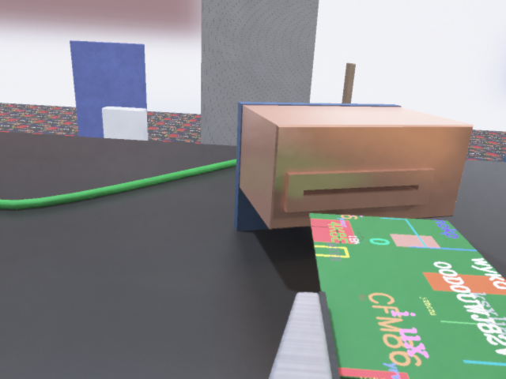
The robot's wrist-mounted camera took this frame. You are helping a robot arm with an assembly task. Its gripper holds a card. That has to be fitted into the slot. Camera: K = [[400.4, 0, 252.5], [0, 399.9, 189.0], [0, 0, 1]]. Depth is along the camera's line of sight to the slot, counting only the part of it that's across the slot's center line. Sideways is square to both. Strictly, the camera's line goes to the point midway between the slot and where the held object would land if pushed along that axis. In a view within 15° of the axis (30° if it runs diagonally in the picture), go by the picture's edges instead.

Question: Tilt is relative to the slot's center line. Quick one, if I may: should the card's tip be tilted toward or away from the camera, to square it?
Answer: Toward
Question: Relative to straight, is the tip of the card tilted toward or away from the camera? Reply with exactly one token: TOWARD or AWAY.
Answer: AWAY
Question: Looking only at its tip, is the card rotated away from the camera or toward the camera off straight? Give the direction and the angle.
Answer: Away from the camera, 16.5°
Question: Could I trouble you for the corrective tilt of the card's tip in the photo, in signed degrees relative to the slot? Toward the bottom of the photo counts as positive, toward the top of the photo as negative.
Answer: +10.2°
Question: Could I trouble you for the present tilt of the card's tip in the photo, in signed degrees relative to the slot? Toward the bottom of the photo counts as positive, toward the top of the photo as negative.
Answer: -10.2°
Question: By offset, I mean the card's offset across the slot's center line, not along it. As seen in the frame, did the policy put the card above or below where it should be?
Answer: Below
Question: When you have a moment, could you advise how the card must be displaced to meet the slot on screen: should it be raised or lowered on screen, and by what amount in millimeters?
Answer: Raised, 5.9 mm
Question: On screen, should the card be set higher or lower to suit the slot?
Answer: higher
